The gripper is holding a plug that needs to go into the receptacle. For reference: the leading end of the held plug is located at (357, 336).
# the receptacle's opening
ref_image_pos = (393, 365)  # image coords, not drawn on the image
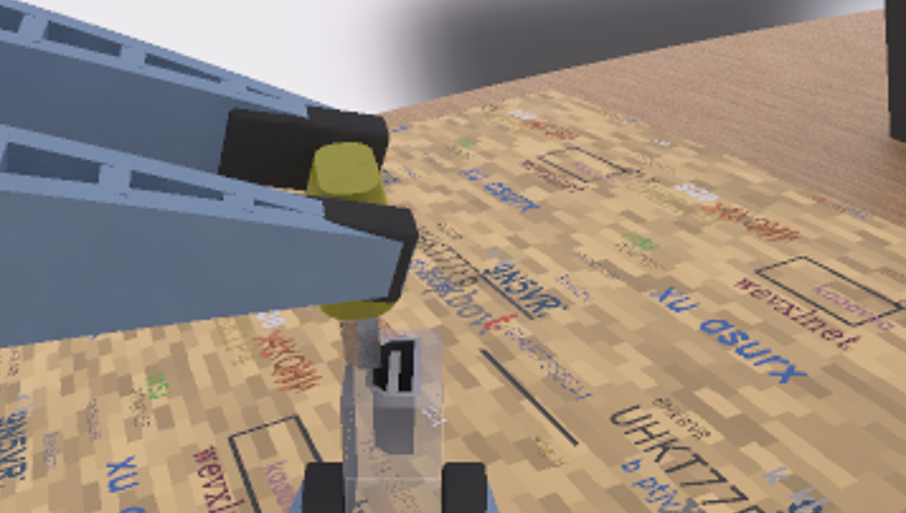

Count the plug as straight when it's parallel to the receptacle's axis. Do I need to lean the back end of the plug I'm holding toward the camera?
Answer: No.

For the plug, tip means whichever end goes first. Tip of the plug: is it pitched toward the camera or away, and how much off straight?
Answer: Away, 14.0°

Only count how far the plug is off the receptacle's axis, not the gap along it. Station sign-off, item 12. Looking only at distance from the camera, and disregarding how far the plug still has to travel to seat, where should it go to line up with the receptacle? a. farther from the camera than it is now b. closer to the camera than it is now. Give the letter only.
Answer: b

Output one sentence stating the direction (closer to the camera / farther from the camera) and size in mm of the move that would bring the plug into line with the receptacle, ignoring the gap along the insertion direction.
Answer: Move it 5.4 mm closer to the camera.

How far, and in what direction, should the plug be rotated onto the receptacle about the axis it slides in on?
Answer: 10.1 degrees clockwise

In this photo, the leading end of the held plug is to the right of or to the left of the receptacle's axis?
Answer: Left

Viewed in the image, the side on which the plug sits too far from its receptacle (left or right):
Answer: Left

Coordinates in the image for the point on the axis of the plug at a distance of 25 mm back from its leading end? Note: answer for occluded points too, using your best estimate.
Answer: (346, 175)

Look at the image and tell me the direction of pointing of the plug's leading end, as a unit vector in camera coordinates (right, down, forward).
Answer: [0.01, 0.73, 0.68]

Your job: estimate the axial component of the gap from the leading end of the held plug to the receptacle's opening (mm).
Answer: 1.8 mm

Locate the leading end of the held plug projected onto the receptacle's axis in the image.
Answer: (393, 353)

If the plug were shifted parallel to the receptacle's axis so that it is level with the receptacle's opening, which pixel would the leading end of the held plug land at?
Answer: (358, 348)

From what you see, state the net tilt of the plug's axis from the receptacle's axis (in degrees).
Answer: 14.0°
